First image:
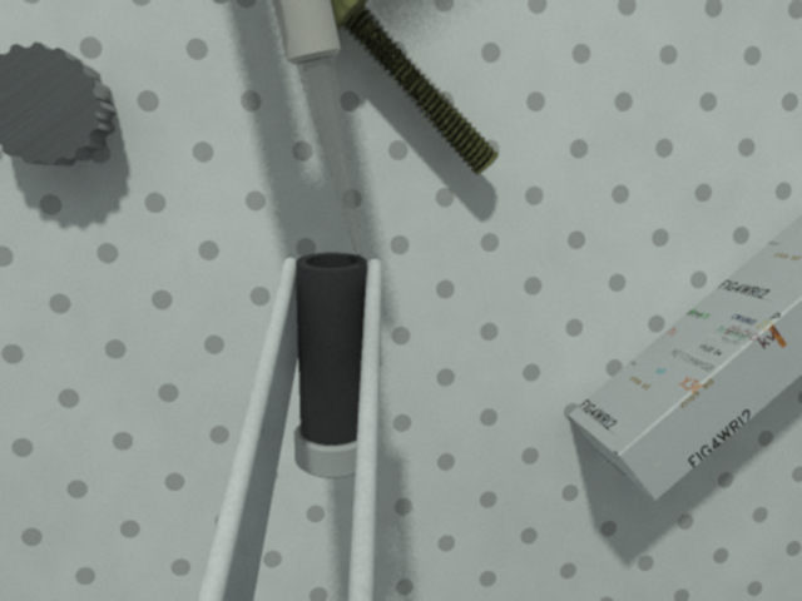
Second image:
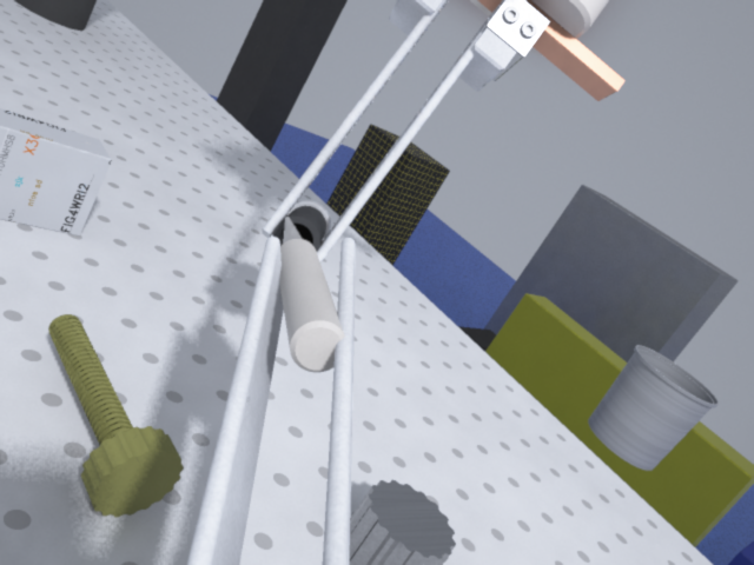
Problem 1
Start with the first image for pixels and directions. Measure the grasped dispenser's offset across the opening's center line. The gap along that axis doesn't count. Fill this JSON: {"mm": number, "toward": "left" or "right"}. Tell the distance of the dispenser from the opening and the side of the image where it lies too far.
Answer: {"mm": 6, "toward": "right"}
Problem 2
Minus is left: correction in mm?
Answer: -6 mm
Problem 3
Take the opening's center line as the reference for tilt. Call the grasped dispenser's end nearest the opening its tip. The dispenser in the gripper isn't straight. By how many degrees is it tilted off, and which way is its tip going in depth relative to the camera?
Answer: 2°, tip toward the camera
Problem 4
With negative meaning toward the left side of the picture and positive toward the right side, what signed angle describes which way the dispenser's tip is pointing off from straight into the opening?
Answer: +13°
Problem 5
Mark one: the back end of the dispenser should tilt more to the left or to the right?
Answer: right
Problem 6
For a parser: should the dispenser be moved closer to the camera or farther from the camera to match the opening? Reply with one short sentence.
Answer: It should be moved farther from the camera.
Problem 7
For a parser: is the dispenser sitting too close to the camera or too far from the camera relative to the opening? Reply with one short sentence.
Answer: It is too close to the camera.
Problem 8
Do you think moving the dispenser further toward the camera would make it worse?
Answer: Yes
